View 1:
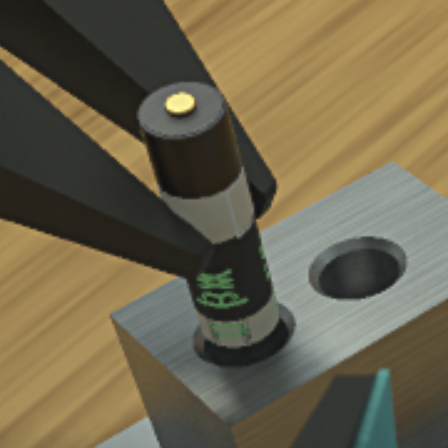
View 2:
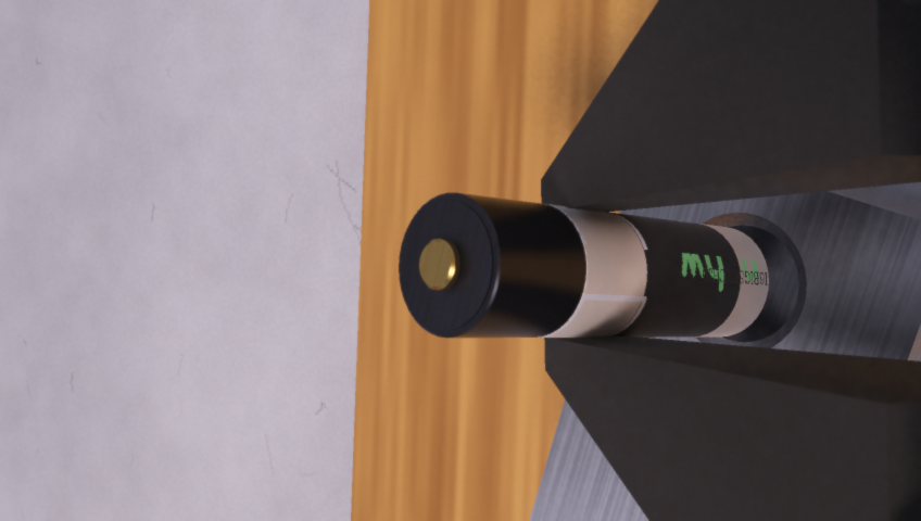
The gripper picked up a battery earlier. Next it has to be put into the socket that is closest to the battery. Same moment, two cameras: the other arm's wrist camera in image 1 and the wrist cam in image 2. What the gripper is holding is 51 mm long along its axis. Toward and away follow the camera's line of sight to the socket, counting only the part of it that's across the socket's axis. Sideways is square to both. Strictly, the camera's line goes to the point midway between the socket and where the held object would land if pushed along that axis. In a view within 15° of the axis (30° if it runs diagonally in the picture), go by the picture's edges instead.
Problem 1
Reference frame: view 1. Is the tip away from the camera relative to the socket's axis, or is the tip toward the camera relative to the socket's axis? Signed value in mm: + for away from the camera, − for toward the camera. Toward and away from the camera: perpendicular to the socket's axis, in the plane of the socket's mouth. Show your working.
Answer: View 1: tip at [240, 319], socket at [244, 332]
View 2: tip at [720, 281], socket at [736, 284]
Let g be the gap along the axis, d the offset away from view 1's camera, and s the offset to the right in view 1
s ≈ 0.0 mm
In view 1 it looks 2.5 mm out along the axis: 0.78 g + 0.63 d = 2.5
In view 2 it looks 2.0 mm out along the axis: 0.42 g - 0.65 d + 0.63 s = 2.0
Solving: g = 3.7 mm, d = -0.7 mm
Final answer: -0.7
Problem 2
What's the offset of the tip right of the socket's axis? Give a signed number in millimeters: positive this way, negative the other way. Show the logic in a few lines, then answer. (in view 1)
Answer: Tip at [240, 319], socket at [244, 332]
Gap along the axis ≈ 3.7 mm
Pushed straight in, it lands at [245, 334]
Its miss has a component of 0.2 px right
Scale that way ≈ 5.58 px/mm
Offset = 0.2 / 5.58 = 0.0 mm
Final answer: 0.0
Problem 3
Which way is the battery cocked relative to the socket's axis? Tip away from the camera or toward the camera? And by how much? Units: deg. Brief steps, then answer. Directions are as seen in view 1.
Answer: If it were straight, the battery would be seen about 52° from end-on
It's seen about 45° from end-on
Its back end leans 52 - 45 = 7° toward the camera, so its tip points away from the camera
Final answer: away, 7 degrees
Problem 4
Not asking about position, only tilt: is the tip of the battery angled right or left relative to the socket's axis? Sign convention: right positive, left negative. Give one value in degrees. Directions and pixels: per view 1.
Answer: -1
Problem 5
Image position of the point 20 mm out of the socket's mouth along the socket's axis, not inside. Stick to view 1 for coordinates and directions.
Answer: [217, 248]
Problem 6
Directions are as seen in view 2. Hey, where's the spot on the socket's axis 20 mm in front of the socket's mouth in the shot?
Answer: [663, 288]
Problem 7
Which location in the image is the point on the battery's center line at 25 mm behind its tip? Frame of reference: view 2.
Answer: [602, 274]
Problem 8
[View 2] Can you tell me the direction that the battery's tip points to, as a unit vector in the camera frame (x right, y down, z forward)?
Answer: [0.71, 0.05, 0.70]
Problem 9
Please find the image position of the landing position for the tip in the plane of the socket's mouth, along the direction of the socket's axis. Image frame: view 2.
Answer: [733, 281]
